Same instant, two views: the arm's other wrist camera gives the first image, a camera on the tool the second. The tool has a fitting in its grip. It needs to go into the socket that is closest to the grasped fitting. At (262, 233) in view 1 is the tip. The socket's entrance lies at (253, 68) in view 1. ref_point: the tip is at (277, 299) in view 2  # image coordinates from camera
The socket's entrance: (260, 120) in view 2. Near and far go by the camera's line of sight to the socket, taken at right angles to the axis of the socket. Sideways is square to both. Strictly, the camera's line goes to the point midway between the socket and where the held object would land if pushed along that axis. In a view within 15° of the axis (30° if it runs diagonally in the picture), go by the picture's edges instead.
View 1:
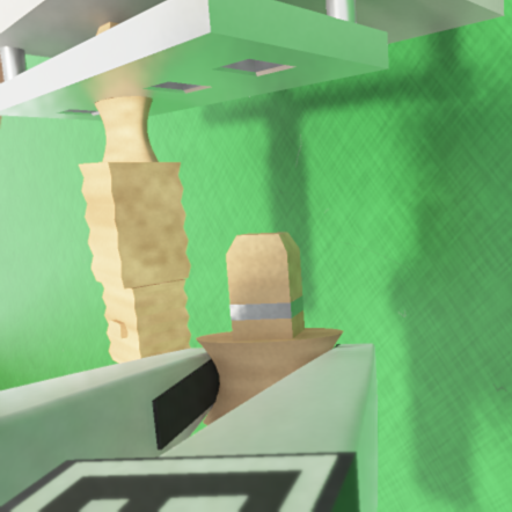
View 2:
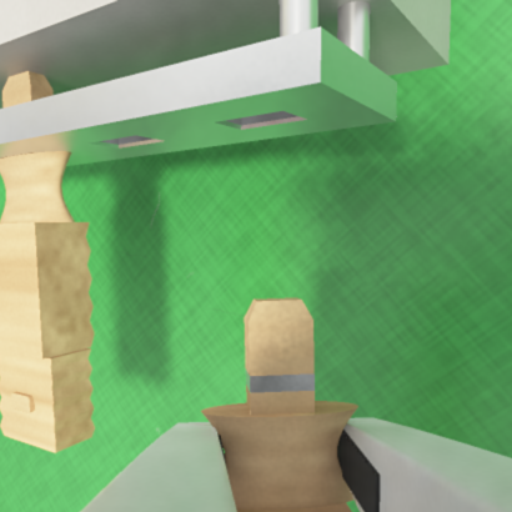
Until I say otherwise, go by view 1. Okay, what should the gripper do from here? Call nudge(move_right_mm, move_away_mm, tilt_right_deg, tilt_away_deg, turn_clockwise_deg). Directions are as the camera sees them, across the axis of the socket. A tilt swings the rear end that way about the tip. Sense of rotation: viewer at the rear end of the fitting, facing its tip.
nudge(0.5, 5.7, 0, 2, -37)
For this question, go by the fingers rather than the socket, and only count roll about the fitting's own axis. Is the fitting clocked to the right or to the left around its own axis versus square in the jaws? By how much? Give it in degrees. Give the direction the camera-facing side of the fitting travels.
0 degrees
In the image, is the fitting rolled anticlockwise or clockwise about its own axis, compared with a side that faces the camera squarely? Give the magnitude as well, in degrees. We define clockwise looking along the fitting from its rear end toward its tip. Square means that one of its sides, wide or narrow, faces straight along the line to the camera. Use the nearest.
23 degrees anticlockwise
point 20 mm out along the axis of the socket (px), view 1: (262, 183)
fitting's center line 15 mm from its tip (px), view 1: (269, 320)
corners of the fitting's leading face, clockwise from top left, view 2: (253, 299), (296, 297), (301, 299), (257, 301)
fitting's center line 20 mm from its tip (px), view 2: (279, 422)
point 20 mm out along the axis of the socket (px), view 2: (261, 245)
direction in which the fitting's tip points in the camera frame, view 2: [-0.03, -1.00, -0.09]
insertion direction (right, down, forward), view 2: [-0.02, -0.99, -0.13]
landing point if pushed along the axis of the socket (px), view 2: (276, 113)
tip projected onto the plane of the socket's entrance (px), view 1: (249, 61)
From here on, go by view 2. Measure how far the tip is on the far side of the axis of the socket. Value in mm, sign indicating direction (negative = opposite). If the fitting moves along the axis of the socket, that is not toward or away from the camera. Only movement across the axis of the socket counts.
-5.2
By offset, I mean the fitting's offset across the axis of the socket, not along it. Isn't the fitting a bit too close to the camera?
Yes
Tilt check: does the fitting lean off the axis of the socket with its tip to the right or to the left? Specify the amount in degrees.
1 degree left
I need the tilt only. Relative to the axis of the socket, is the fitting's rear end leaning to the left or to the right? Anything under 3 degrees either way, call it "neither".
neither
